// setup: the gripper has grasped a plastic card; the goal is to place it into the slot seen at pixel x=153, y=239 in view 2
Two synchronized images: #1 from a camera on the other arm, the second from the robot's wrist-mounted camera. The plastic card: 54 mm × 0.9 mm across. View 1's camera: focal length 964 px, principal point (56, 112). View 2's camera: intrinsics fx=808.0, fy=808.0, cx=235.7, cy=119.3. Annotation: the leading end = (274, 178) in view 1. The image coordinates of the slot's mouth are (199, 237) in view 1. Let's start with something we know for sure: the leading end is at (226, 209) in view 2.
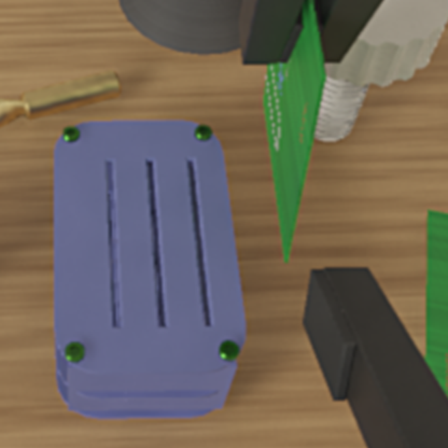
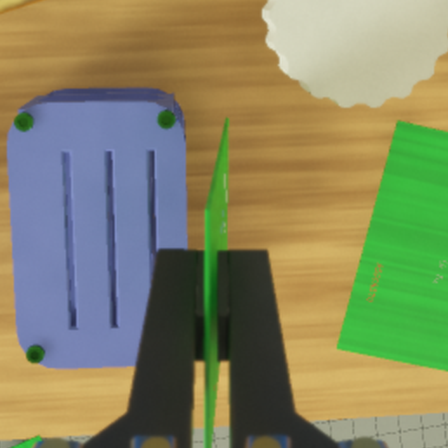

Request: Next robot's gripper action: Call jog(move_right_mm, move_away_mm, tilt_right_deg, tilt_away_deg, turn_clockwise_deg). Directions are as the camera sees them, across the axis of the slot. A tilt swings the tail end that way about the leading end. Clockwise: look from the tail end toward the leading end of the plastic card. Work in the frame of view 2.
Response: jog(-21.6, 12.0, 5, -2, -1)

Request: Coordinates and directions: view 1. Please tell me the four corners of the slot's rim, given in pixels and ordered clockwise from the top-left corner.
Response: (188, 161), (193, 161), (211, 322), (205, 322)

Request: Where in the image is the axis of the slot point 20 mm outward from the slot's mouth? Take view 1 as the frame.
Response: (207, 201)

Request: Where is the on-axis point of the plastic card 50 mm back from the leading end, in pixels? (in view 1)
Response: (290, 75)

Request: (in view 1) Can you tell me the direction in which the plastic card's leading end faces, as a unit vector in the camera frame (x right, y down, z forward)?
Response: [0.11, 0.56, 0.82]

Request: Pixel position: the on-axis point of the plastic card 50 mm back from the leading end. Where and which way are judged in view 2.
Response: (217, 275)

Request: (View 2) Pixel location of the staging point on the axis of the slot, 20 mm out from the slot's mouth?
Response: (150, 260)

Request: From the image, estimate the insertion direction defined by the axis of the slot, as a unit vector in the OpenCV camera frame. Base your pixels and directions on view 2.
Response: [-0.06, -0.15, 0.99]

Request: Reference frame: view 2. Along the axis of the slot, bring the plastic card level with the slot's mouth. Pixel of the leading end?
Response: (224, 198)

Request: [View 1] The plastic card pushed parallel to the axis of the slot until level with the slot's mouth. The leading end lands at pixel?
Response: (267, 200)

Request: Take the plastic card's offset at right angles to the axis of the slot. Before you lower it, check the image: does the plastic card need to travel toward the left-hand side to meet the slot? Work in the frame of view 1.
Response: Yes
